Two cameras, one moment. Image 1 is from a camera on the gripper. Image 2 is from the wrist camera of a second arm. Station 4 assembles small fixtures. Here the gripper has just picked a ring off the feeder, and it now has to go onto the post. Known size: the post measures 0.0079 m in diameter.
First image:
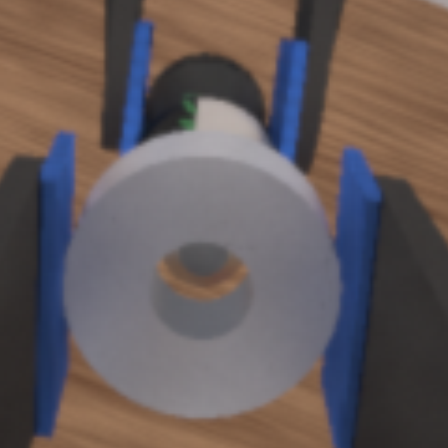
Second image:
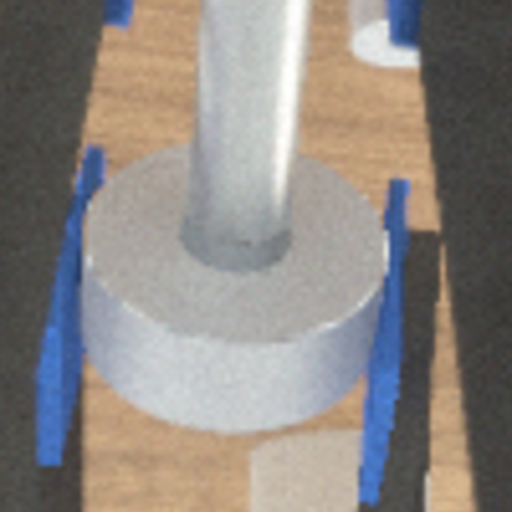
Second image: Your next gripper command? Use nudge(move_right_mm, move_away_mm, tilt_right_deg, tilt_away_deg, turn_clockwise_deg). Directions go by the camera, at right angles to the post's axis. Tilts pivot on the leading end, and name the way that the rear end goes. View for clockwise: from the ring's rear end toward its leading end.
nudge(0.0, 0.0, 1, 0, 0)

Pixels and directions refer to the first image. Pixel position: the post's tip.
(203, 252)

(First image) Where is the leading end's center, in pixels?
(203, 255)

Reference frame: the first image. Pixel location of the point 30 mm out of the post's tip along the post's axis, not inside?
(201, 388)

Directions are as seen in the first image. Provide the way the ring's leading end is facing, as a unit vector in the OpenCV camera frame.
[0.07, -0.37, 0.92]

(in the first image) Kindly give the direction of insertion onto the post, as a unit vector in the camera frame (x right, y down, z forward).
[0.06, -0.37, 0.93]

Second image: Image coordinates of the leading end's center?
(236, 234)

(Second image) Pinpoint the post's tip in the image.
(237, 225)

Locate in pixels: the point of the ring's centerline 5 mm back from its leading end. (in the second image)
(231, 282)

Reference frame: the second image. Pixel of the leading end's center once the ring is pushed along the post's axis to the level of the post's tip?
(236, 225)

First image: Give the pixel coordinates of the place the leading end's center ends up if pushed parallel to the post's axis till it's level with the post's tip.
(203, 252)

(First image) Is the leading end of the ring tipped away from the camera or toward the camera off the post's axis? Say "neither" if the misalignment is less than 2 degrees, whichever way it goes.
neither

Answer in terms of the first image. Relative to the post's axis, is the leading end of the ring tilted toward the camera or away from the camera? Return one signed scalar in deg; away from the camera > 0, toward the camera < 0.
0
